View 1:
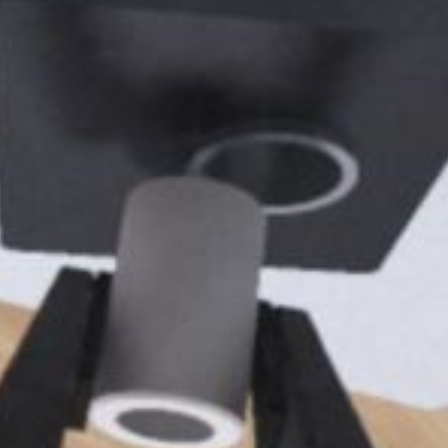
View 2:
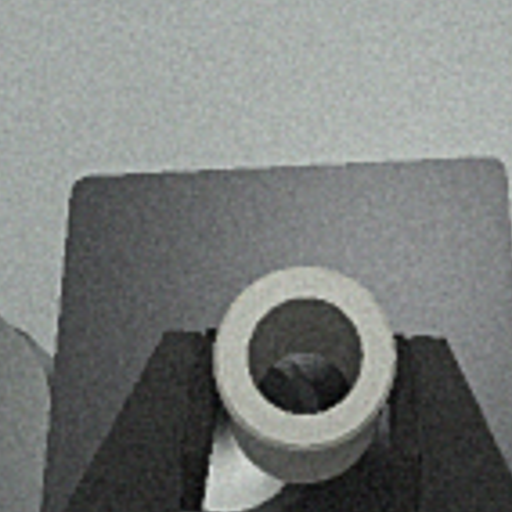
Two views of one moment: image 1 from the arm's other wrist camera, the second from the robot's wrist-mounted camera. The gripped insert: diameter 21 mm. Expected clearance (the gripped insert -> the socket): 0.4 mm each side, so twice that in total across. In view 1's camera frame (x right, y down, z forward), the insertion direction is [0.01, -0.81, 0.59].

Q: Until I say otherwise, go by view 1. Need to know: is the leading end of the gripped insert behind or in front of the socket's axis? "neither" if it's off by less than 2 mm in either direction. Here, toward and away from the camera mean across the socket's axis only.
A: neither
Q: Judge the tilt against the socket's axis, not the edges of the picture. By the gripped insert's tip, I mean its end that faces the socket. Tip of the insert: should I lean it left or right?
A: Left.
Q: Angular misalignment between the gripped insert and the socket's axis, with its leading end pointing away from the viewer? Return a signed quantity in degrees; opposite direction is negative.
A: 2.9
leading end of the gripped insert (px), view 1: (196, 212)
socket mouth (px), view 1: (272, 175)
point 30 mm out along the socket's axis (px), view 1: (275, 375)
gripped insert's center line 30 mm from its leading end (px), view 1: (167, 415)
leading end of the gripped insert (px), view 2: (303, 402)
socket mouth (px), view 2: (229, 430)
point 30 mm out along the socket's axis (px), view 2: (190, 383)
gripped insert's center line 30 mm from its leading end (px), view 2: (305, 357)
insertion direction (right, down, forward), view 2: [0.06, 0.48, 0.87]
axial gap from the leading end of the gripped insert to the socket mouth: 5.9 mm
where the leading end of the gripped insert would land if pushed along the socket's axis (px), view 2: (307, 411)
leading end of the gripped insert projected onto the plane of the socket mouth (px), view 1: (197, 177)
